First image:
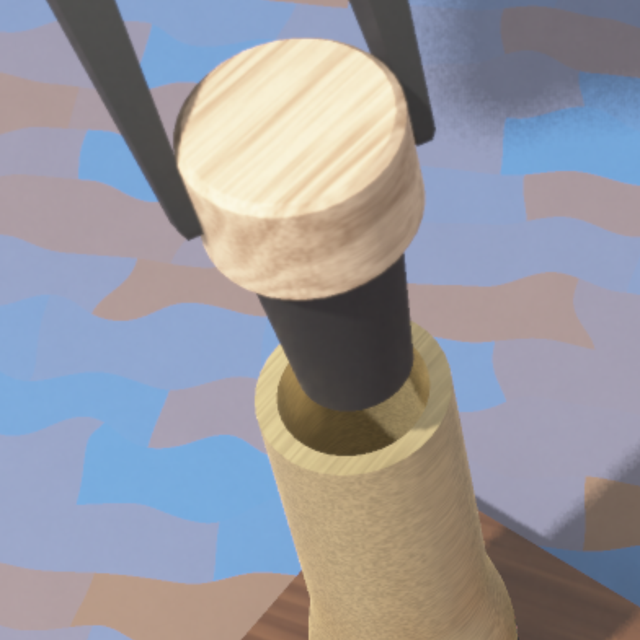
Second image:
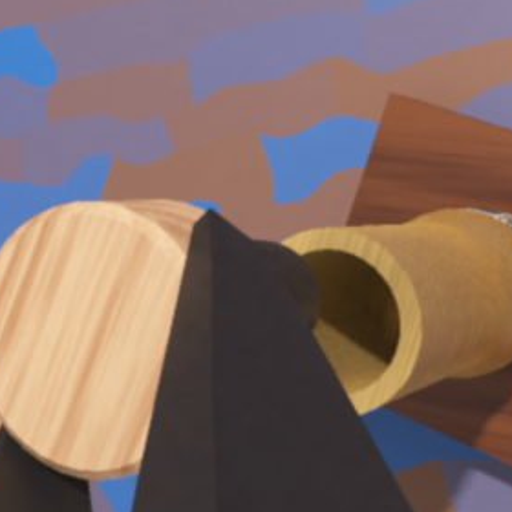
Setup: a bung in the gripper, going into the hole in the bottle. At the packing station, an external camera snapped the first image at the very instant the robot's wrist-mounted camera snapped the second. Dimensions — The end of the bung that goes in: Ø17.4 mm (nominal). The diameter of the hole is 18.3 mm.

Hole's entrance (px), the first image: x=353, y=390
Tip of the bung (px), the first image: x=355, y=362
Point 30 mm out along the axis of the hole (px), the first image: x=317, y=243
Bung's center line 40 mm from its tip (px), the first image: x=294, y=141
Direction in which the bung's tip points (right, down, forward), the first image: [0.06, 0.64, 0.76]
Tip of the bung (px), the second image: x=266, y=298
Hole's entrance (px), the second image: x=329, y=322
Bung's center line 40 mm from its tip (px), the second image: x=103, y=336
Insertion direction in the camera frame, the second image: [0.49, 0.07, 0.87]
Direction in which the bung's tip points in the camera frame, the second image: [0.46, 0.05, 0.89]
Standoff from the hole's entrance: 13 mm
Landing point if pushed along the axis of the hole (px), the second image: x=305, y=291
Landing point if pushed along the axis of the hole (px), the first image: x=369, y=421
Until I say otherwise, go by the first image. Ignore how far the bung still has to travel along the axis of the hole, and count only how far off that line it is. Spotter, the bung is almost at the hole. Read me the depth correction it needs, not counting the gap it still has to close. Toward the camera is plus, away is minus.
-5 mm
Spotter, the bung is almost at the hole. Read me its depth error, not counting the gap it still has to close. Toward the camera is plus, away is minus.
+5 mm
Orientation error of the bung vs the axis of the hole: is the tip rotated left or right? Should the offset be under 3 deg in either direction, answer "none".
none
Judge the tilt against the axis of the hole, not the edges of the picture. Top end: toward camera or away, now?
away
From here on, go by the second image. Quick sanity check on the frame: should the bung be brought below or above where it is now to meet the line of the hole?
Below
